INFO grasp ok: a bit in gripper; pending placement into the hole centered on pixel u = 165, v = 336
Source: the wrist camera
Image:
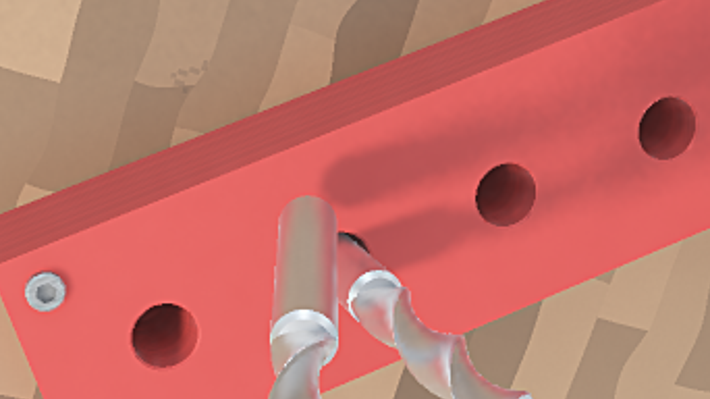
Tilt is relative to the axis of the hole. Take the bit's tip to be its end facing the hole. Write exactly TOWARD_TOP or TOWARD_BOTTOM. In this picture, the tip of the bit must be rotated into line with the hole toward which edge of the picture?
TOWARD_BOTTOM
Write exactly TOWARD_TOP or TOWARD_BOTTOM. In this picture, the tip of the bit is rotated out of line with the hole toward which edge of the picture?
TOWARD_TOP
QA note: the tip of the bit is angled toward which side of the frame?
Right
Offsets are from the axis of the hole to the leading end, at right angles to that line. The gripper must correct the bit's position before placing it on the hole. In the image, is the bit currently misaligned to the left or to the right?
To the right
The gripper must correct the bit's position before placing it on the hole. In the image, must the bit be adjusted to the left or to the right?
To the left
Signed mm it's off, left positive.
-17.1 mm
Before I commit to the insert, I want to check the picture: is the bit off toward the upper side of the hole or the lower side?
It's off toward the upper side in the picture.
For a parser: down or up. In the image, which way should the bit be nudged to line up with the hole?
down
